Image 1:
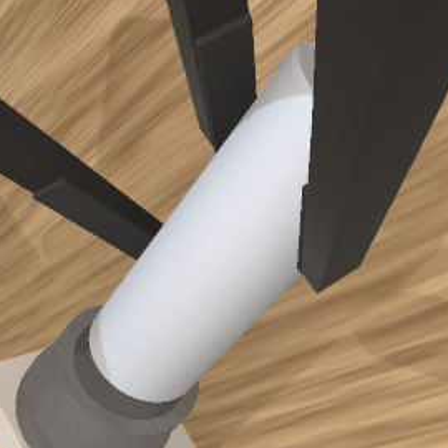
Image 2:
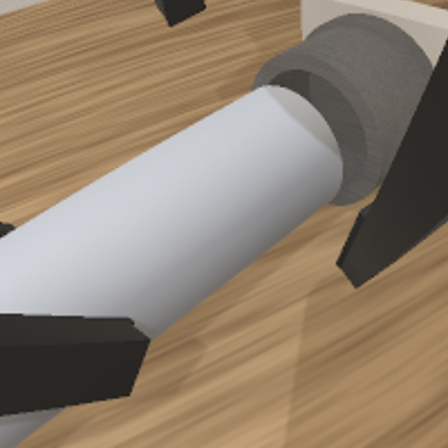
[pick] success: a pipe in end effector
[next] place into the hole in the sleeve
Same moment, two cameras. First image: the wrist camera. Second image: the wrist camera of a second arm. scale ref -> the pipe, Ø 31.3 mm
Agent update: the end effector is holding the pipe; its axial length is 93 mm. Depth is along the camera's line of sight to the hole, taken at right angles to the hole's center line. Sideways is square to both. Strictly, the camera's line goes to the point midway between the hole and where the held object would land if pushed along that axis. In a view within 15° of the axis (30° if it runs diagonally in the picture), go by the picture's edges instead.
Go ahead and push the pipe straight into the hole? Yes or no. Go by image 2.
Yes. It's lined up and straight, so slide it straight in.
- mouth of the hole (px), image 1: (132, 365)
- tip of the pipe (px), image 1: (146, 349)
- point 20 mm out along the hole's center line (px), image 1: (166, 325)
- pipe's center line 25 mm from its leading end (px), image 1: (191, 296)
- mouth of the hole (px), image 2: (312, 132)
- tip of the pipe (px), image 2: (288, 148)
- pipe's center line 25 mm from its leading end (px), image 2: (211, 200)
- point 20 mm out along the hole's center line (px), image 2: (255, 170)
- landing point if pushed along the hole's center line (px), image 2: (311, 132)
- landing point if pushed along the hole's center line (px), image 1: (132, 365)
